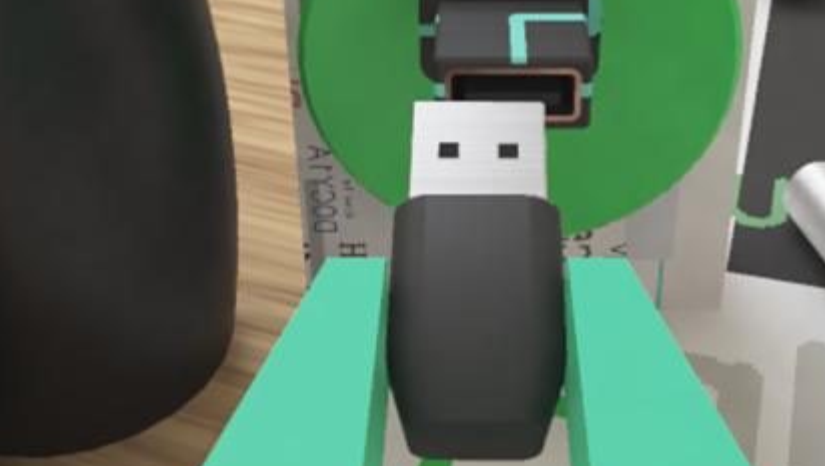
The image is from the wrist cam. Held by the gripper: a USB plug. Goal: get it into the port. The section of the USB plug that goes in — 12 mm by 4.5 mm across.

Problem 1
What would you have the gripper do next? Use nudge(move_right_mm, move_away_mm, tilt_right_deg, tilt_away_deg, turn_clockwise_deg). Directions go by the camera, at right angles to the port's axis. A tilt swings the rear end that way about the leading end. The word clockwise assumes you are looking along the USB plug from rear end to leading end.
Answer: nudge(3.3, 2.5, 1, -21, 0)
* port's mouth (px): (512, 95)
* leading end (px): (479, 115)
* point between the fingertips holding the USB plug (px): (476, 307)
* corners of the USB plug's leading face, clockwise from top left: (413, 99), (544, 100), (542, 129), (415, 129)
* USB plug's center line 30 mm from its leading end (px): (475, 422)
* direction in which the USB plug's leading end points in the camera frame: [0.01, -0.76, 0.65]
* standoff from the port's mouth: 7.7 mm
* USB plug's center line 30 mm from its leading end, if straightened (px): (479, 332)
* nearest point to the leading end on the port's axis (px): (515, 137)
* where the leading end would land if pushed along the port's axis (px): (478, 74)
